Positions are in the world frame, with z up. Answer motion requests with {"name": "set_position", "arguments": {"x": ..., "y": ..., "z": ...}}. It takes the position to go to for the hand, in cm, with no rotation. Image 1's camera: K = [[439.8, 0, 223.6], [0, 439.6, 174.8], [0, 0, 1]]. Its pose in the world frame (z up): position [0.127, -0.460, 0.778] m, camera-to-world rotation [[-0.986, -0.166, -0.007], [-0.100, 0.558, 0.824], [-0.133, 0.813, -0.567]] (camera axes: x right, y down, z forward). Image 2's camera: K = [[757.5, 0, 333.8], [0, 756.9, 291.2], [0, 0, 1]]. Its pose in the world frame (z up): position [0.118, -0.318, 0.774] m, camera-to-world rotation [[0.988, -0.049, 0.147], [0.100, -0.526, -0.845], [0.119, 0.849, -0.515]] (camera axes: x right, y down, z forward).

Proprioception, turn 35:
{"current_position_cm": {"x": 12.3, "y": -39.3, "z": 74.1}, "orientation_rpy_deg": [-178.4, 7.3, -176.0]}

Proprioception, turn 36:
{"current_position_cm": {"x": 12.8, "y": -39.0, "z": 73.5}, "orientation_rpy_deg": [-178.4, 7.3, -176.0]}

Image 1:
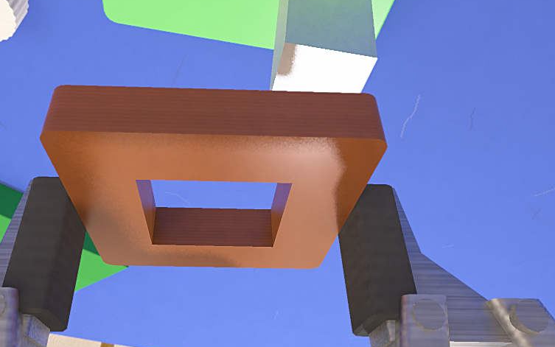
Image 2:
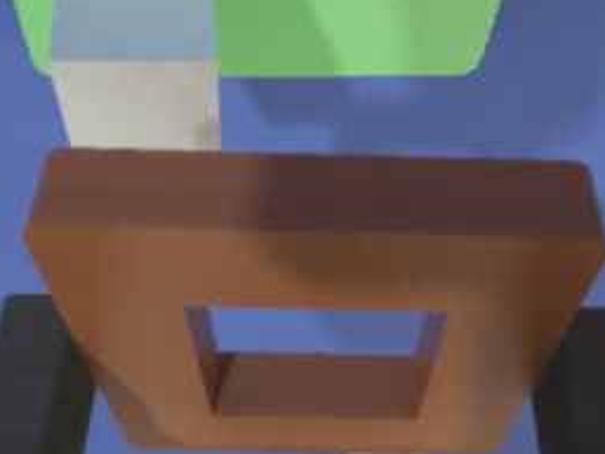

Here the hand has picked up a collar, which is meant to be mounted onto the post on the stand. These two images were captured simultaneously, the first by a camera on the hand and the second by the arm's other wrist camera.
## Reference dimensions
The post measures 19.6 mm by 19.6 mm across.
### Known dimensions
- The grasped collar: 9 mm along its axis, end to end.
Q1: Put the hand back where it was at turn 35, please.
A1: {"name": "set_position", "arguments": {"x": 12.3, "y": -39.3, "z": 74.1}}
